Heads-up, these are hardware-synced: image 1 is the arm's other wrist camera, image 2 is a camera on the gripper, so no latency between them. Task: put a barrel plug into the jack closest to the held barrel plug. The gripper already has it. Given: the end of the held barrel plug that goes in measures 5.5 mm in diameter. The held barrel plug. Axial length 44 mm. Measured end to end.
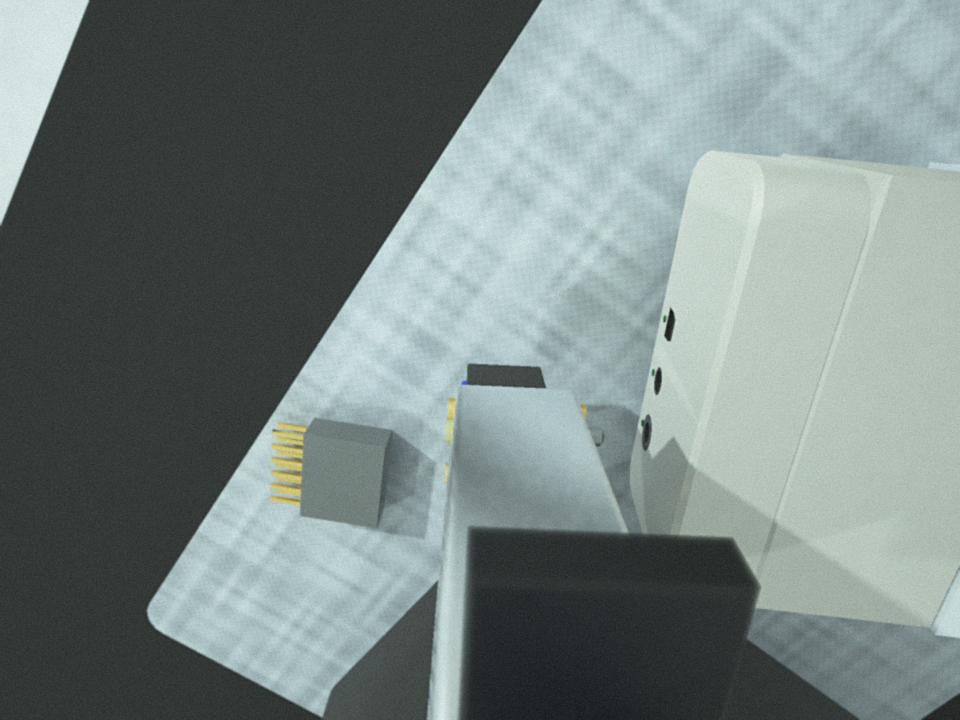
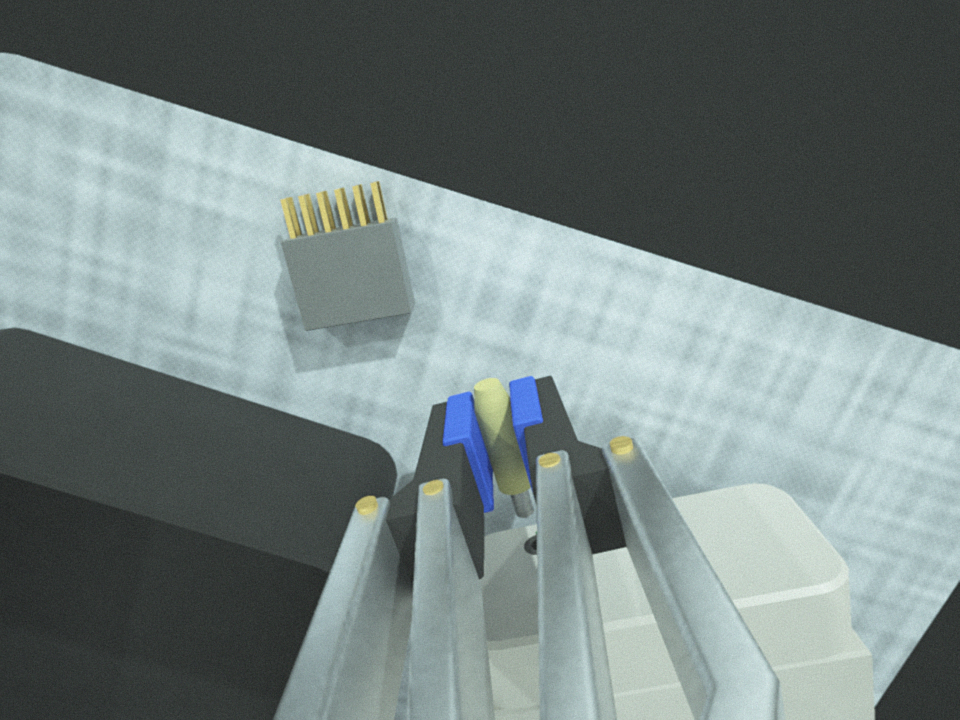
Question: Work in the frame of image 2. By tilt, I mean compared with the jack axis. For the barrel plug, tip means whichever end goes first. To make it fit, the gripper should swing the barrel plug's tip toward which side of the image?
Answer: Left

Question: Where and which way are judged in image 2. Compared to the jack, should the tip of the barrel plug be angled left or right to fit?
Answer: Left.

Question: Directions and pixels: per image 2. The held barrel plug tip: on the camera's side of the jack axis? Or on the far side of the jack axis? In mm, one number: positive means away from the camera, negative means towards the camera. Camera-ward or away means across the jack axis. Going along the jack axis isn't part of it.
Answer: -1.1

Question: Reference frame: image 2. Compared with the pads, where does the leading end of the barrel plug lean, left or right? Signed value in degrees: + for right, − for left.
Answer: 0

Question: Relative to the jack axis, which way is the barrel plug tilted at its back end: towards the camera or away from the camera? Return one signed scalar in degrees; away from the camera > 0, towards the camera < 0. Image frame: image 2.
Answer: -3

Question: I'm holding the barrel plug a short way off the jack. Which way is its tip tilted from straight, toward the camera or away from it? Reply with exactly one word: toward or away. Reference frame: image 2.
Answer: away
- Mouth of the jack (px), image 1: [646, 432]
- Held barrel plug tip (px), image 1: [602, 436]
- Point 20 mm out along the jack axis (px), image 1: [575, 424]
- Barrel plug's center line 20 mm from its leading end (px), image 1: [531, 433]
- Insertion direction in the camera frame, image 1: [0.99, 0.11, -0.02]
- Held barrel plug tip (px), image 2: [525, 514]
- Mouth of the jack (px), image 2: [540, 544]
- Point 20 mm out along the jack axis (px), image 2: [527, 487]
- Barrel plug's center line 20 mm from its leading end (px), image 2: [508, 457]
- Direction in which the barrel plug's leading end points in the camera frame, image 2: [0.27, 0.89, 0.37]
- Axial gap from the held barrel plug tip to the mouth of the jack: 12.1 mm
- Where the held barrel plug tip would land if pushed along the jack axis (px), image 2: [533, 548]
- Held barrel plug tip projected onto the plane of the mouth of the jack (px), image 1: [646, 441]

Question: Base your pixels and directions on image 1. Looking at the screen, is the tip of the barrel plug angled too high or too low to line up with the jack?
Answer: Too high

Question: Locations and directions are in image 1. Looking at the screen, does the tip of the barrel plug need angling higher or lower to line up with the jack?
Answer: Lower
